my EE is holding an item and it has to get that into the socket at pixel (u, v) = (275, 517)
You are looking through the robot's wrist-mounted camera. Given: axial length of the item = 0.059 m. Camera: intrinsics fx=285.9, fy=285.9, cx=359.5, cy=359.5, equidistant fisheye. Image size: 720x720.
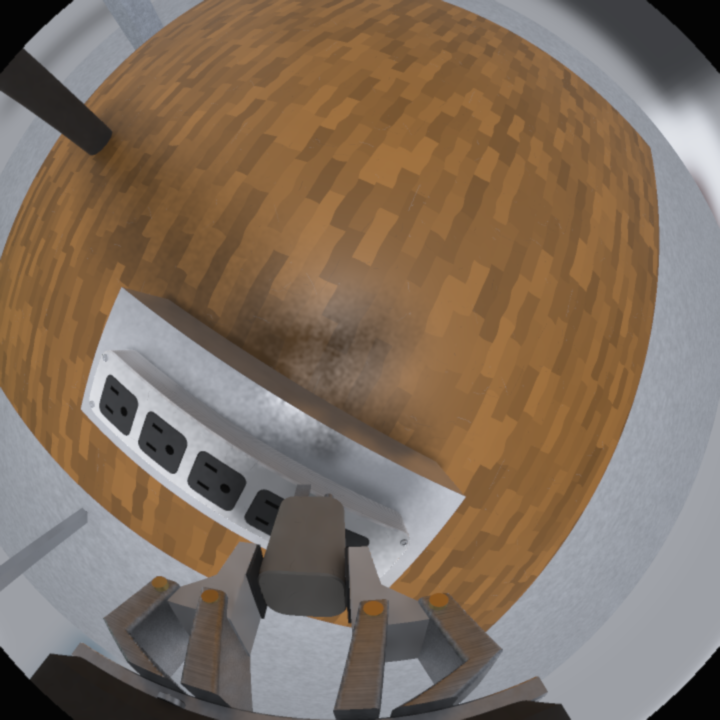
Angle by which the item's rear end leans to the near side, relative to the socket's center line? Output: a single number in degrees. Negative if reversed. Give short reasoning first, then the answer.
Leading end at (316, 496)
50 mm back along its center line: (305, 577)
If it were straight, that would be at (306, 570)
The difference has a component of 7.1 px to the far side
At about 2.0 px/mm, that's 7.1 / 2.0 = 3.6 mm
Its rear end leans asin(3.6 / 50) = 4° that way, so its leading end points to the near side
So: -4

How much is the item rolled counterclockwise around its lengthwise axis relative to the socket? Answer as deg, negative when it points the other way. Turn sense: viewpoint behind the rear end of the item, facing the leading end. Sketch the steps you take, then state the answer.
Across its leading end, its midline runs from (298, 496) to (333, 496)
Matched to the socket, that would run from (300, 489) to (331, 504)
So it's rolled about 32° counterclockwise
So: 32

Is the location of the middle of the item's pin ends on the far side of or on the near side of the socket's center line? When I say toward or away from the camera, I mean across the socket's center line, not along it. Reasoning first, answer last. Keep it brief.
Leading end at (316, 496), socket at (275, 517)
Gap along the axis ≈ 3.3 mm
Pushed straight in, it lands at (316, 493)
Its miss has a component of 34.2 px to the near side
Scale that way ≈ 1.63 px/mm
Offset = 34.2 / 1.63 = 21.0 mm
So: near side
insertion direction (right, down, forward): [-0.07, -0.05, 1.00]
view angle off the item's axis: 35 degrees
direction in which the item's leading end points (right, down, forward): [-0.06, -0.12, 0.99]
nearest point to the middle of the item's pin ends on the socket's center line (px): (274, 521)
